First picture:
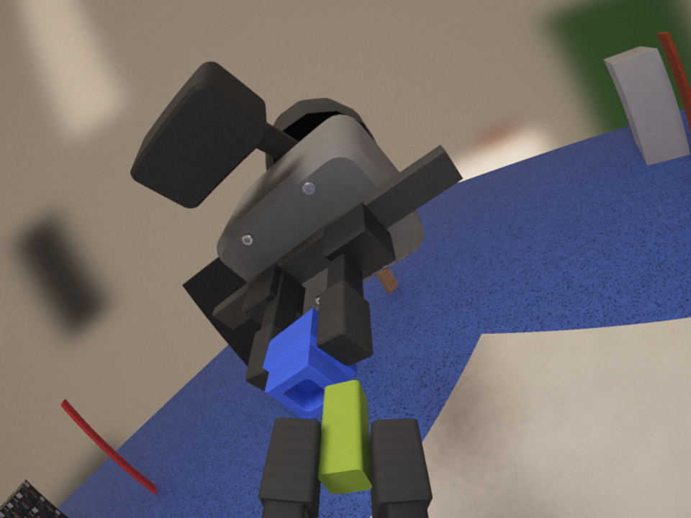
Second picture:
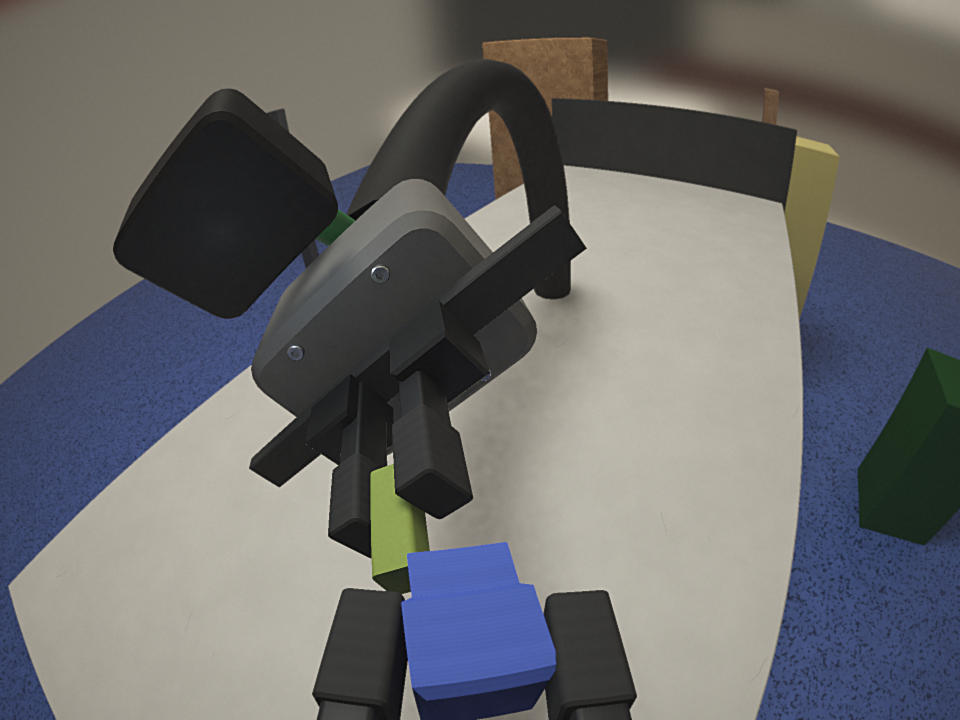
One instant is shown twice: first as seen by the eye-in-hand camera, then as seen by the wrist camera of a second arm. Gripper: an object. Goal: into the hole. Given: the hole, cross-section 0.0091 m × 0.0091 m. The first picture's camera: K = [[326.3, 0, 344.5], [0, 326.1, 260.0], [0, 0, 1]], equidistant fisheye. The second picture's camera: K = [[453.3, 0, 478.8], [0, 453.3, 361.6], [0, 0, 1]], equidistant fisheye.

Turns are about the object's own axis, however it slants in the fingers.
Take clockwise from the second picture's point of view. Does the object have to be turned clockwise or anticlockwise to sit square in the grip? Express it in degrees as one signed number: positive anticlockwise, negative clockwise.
18

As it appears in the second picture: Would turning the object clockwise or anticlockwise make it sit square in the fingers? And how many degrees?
anticlockwise, 18°
